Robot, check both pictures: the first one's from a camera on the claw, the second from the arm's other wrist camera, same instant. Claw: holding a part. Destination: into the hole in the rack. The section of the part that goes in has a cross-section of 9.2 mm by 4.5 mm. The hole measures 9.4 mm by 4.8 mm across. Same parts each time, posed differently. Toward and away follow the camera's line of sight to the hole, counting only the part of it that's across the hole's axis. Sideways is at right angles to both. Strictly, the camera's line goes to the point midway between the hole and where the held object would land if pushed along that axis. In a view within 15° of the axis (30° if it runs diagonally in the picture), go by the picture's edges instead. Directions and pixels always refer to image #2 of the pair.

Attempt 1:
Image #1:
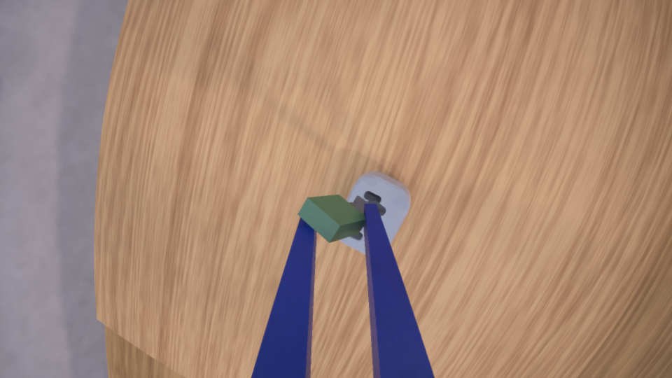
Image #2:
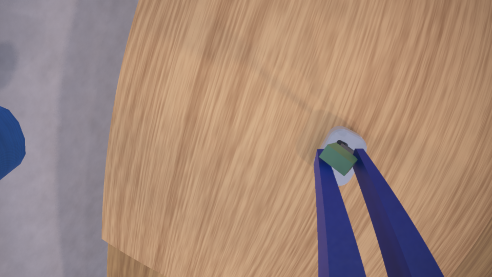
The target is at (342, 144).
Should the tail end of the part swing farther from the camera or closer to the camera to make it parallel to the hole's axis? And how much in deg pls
farther, 18 deg

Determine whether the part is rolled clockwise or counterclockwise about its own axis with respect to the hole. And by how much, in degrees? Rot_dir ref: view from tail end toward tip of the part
clockwise, 6 deg
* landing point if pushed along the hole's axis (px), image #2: (348, 147)
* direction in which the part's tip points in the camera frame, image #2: [0.50, -0.04, 0.86]
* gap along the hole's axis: 11 mm

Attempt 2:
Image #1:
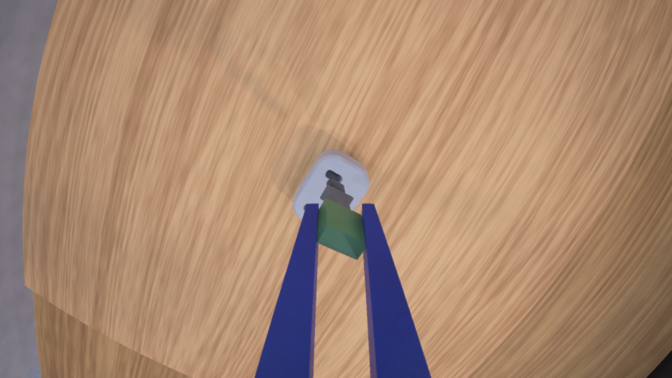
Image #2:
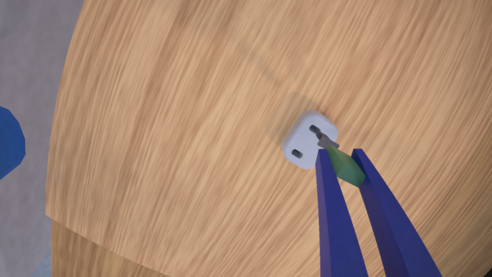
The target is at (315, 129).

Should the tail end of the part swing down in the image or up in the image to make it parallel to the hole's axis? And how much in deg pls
up, 2 deg

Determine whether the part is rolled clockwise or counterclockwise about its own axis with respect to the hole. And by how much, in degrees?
counterclockwise, 3 deg
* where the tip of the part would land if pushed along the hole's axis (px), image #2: (316, 128)
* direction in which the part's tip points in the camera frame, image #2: [-0.05, -0.40, 0.92]
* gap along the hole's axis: 13 mm

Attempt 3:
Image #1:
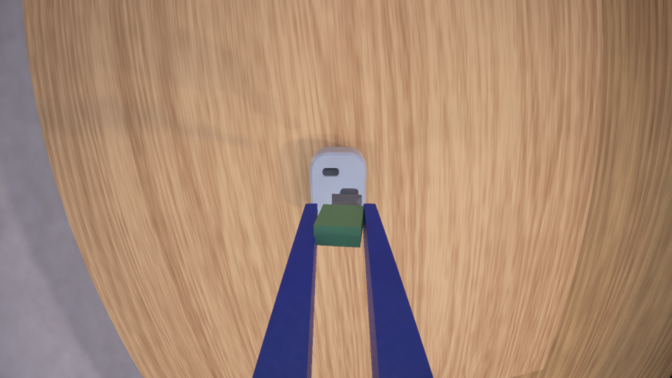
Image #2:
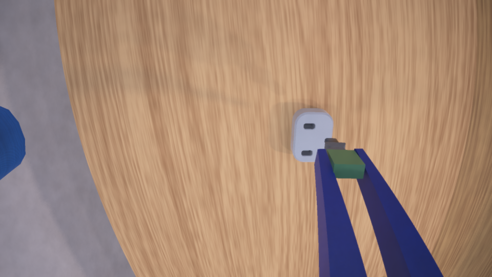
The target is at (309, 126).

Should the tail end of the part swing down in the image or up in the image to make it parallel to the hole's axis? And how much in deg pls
down, 5 deg

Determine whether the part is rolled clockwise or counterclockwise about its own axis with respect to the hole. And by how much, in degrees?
0 deg
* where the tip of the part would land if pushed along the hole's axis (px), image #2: (321, 128)
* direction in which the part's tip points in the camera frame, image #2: [0.12, -0.28, 0.95]
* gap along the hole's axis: 25 mm

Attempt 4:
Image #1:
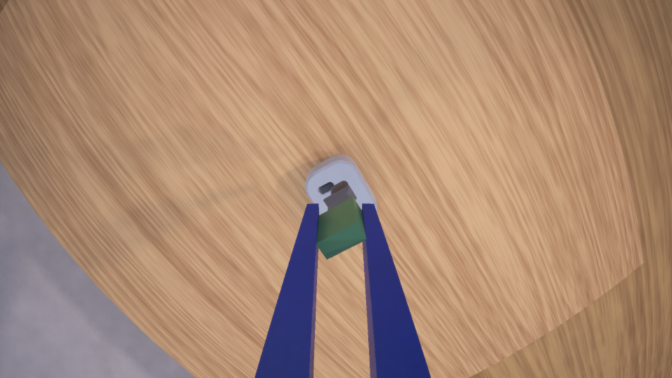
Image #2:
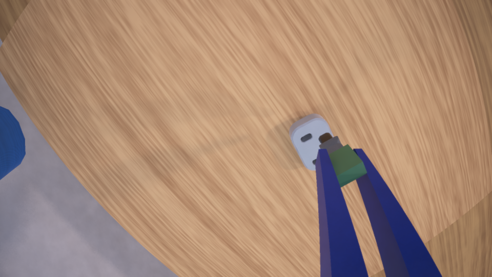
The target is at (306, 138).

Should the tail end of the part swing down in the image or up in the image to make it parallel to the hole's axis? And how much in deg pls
0 deg

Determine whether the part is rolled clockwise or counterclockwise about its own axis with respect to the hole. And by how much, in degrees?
counterclockwise, 1 deg
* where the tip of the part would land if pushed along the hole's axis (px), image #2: (316, 126)
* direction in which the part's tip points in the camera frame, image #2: [0.00, -0.37, 0.93]
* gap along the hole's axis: 21 mm

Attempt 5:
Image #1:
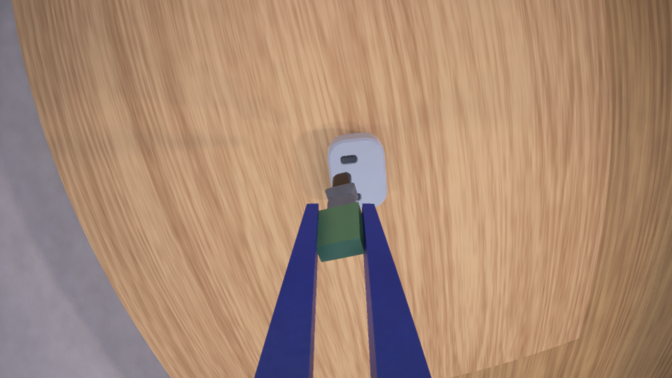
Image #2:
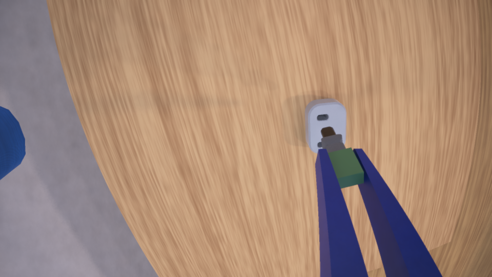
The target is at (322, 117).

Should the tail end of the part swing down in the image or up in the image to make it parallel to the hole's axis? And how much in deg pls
up, 9 deg

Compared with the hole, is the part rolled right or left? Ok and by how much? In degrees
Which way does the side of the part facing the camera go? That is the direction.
left, 9 deg
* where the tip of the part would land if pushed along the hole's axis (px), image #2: (317, 118)
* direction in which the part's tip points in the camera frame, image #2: [0.03, -0.52, 0.86]
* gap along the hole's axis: 24 mm

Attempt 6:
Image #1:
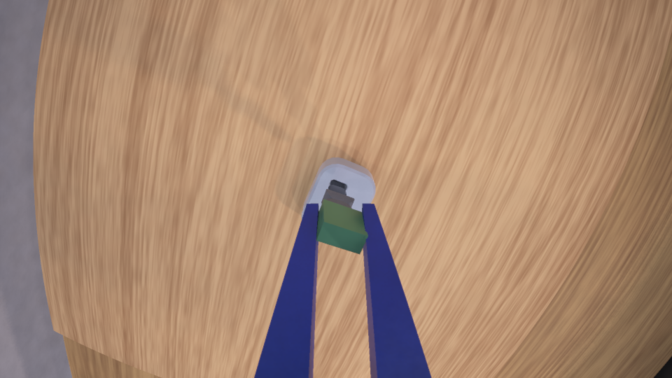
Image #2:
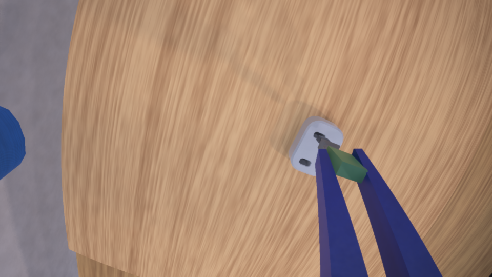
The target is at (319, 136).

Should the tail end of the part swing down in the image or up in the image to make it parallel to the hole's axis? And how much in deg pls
down, 3 deg

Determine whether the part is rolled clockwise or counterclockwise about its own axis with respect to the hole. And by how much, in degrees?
counterclockwise, 3 deg
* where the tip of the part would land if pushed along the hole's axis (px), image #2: (318, 134)
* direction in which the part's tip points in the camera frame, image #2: [-0.04, -0.31, 0.95]
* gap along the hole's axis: 8 mm
